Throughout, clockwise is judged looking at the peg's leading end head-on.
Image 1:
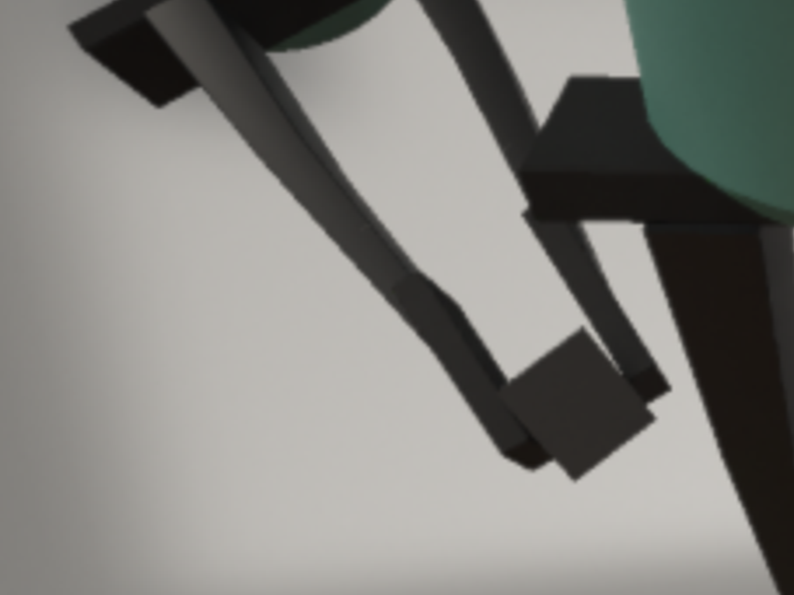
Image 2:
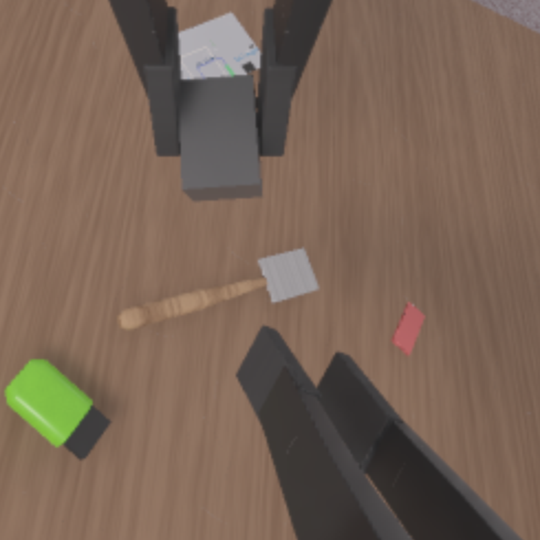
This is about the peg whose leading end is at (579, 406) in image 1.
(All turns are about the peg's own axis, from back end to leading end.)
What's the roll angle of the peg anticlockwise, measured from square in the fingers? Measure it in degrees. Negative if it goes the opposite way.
6
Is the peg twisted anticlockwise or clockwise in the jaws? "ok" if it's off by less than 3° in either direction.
Anticlockwise
